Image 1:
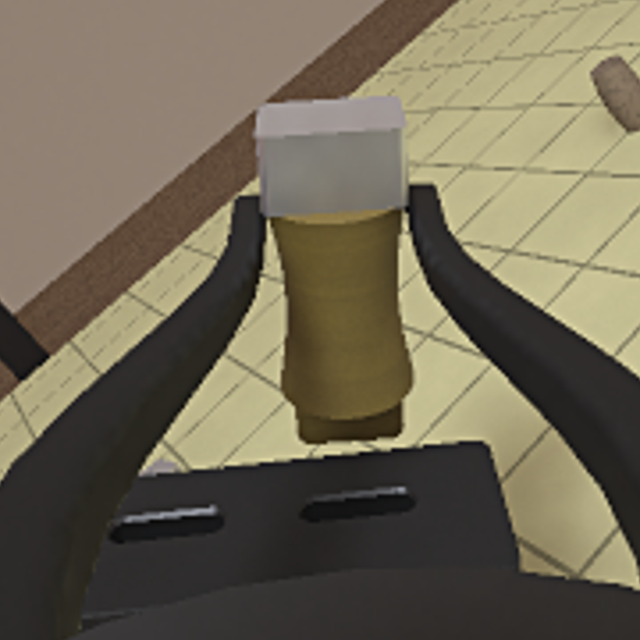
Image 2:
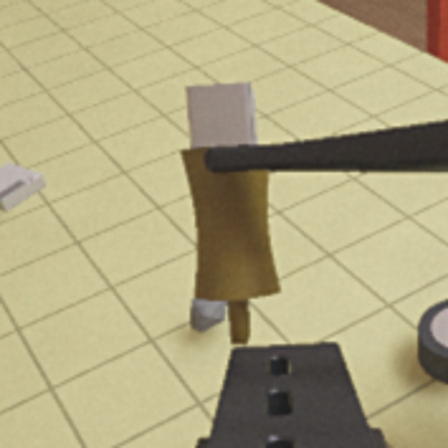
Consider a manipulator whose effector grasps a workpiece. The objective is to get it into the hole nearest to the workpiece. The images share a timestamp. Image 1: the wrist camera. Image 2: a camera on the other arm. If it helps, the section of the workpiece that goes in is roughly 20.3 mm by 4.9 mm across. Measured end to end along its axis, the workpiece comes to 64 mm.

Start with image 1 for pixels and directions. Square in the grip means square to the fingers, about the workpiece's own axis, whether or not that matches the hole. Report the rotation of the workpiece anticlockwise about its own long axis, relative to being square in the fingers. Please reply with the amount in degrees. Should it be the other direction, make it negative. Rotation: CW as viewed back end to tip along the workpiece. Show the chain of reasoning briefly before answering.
Across its tip, its midline runs from [301, 437] to [401, 430]
Square in the fingers, that would run from [301, 437] to [401, 430]
So it's rolled about 0°
=> 0
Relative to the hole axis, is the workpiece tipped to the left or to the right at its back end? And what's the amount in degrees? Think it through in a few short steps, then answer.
Tip at [351, 433]
50 mm back along its center line: [335, 194]
If it were straight, that would be at [327, 196]
The difference has a component of 7.5 px to the right
At about 5.85 px/mm, that's 7.5 / 5.85 = 1.3 mm
Its back end leans asin(1.3 / 50) = 1° that way, so its tip points to the left
=> 1° right
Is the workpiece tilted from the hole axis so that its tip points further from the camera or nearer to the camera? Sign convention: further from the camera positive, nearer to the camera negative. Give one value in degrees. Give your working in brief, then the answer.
If it were straight, the workpiece would be seen about 52° from end-on
It's seen about 53° from end-on
Its back end leans 53 - 52 = 1° further from the camera, so its tip points nearer to the camera
=> -1
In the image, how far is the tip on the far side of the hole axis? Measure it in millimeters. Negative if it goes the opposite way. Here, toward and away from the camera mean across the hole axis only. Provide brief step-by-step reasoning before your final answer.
Image 1: tip at [351, 433], hole at [357, 504]
Image 2: tip at [241, 338], hole at [278, 365]
Let g be the gap along the axis, d the offset away from image 1's camera, and s the offset to the right in image 1
s ≈ 0.2 mm
In image 1 it looks 12.7 mm out along the axis: 0.75 g + 0.67 d = 12.7
In image 2 it looks -10.0 mm across the axis (right is positive): -1.0 d + 0.01 s = -10.0
Solving: g = 8.0 mm, d = 10.0 mm
=> 10.0
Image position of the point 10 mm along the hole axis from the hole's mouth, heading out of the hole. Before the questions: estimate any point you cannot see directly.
[353, 460]
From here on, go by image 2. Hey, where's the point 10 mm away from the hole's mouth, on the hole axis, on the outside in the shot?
[276, 330]
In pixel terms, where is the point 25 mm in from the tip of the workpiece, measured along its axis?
[234, 247]
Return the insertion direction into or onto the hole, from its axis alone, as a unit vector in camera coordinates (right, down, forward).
[0.05, 0.95, 0.30]
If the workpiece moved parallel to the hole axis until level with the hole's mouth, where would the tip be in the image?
[243, 366]
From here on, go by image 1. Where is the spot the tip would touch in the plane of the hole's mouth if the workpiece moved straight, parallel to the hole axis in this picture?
[354, 468]
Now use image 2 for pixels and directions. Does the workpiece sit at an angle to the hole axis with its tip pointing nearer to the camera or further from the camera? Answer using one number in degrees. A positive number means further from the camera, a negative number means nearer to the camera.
-1
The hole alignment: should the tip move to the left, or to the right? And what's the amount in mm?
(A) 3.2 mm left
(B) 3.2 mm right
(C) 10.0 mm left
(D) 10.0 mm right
D
